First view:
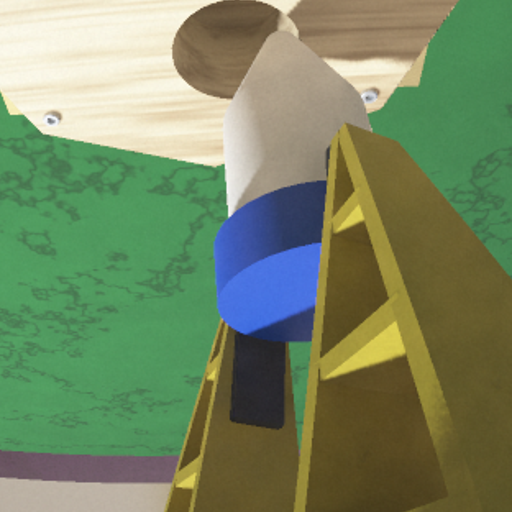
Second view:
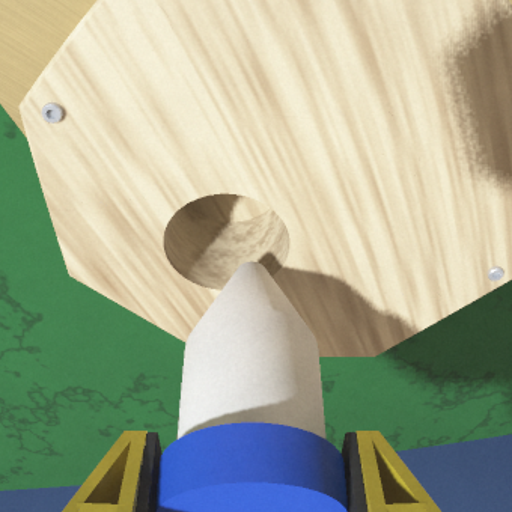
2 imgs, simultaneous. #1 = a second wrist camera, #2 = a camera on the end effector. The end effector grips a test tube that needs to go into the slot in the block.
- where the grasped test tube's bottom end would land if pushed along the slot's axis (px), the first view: [280, 42]
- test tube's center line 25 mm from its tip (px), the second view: [251, 350]
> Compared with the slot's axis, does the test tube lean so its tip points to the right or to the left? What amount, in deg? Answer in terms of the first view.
0°
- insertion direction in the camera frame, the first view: [-0.13, -0.75, 0.65]
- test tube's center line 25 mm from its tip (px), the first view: [294, 120]
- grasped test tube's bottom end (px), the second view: [251, 272]
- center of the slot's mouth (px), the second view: [226, 245]
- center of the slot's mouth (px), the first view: [236, 52]
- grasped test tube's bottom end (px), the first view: [280, 42]
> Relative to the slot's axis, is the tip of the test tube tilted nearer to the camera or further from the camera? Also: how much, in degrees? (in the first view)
0°
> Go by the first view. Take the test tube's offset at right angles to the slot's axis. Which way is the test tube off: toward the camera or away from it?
Toward the camera, 1.2 mm.
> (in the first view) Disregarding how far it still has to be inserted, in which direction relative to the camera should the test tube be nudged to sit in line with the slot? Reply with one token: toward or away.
away
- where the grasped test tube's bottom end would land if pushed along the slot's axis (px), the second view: [251, 271]
